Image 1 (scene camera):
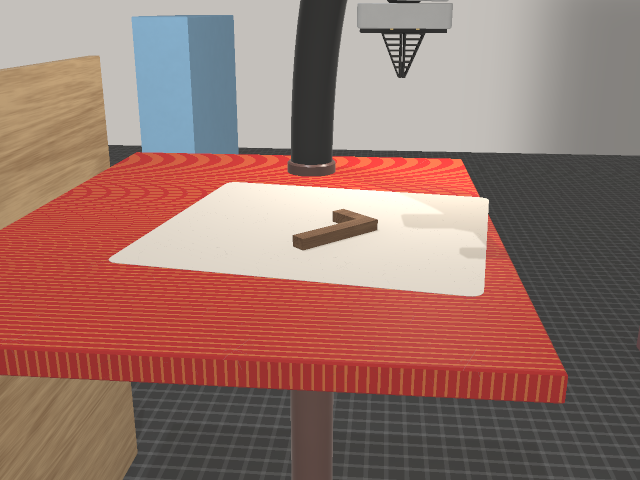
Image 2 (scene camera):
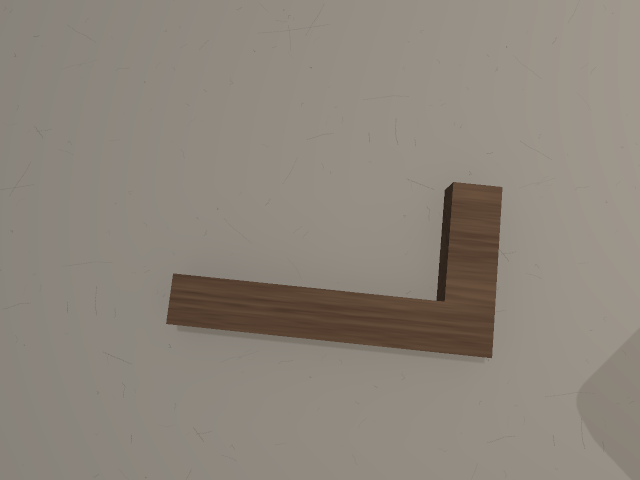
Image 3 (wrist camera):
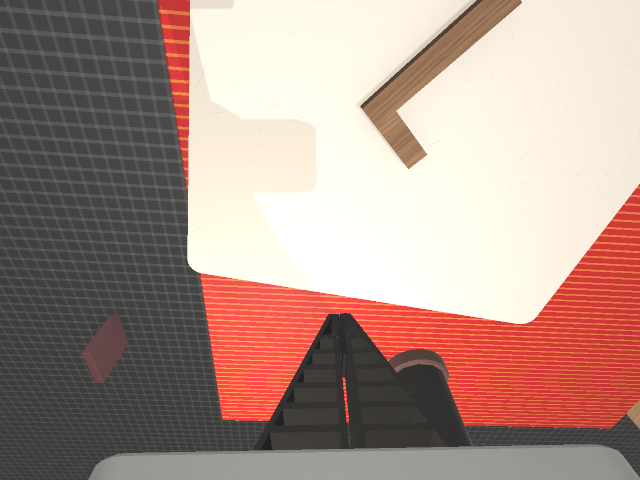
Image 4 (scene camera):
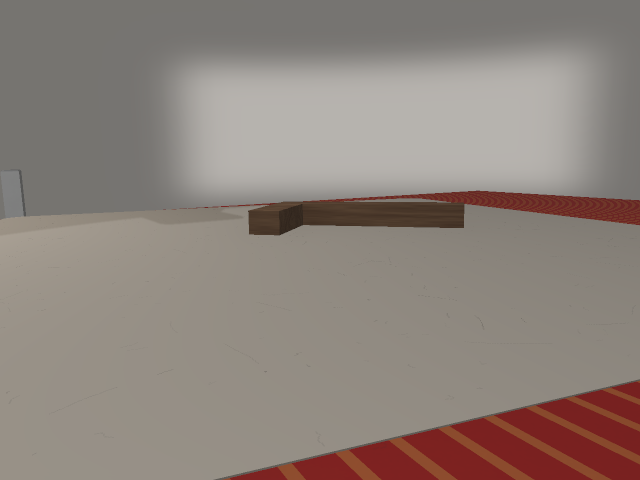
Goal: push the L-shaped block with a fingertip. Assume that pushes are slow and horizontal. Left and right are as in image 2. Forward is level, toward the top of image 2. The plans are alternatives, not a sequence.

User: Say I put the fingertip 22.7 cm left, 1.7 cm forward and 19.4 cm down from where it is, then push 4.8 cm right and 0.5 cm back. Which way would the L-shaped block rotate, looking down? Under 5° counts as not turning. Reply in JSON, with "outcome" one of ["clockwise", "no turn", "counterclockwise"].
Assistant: {"outcome": "no turn"}

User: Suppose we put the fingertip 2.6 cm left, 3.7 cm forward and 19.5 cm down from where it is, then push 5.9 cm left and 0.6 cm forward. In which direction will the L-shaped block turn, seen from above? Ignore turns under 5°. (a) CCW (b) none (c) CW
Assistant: a

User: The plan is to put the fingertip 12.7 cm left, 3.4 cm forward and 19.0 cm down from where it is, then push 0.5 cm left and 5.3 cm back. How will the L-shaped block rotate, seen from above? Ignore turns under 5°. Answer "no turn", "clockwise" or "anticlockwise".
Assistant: anticlockwise

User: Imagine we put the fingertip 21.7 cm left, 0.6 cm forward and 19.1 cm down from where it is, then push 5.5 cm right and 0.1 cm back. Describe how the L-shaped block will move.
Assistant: It slides along with almost no turn.

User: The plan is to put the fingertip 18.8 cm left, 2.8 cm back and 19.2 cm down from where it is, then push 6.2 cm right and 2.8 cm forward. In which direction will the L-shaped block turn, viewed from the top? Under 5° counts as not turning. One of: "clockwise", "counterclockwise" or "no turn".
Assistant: clockwise

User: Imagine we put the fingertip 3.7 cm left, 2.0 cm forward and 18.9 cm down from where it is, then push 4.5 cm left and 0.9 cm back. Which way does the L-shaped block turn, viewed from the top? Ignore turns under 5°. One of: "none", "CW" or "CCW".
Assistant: none
